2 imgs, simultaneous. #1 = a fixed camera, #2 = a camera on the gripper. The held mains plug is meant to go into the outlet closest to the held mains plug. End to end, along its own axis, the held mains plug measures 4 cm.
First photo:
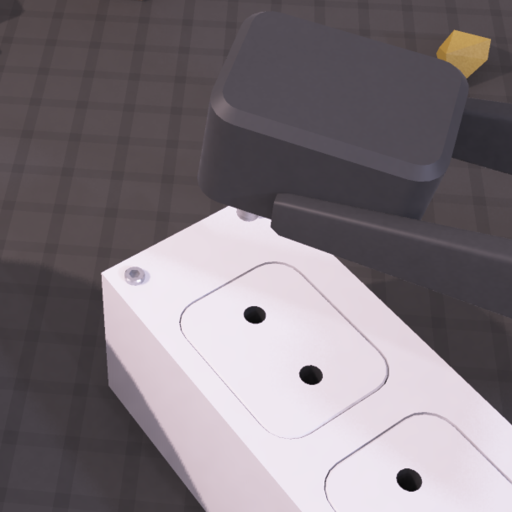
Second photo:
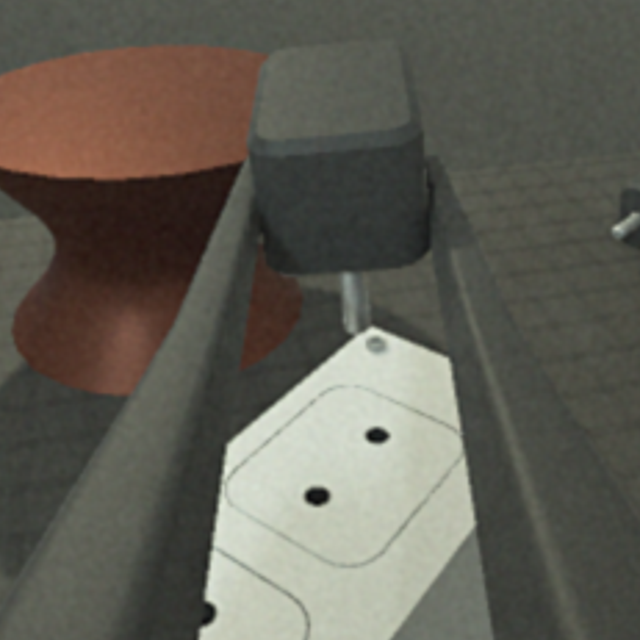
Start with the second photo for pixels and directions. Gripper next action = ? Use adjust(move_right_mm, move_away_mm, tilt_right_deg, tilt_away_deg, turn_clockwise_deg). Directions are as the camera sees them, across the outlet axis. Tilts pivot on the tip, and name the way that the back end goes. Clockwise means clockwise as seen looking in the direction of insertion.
adjust(-1.3, -1.6, 6, 6, 36)
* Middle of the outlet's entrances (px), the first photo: (282, 344)
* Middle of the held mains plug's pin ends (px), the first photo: (295, 229)
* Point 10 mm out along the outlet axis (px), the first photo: (287, 316)
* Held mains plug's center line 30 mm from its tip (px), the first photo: (329, 125)
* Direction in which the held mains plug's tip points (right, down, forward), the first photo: [-0.04, 0.51, 0.86]
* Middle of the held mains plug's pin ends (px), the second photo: (357, 291)
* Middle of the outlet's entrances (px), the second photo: (348, 464)
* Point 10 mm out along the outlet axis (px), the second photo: (348, 419)
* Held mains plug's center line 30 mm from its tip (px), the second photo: (339, 139)
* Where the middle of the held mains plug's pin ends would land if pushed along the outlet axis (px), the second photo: (355, 458)
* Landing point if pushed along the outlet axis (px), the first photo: (276, 337)
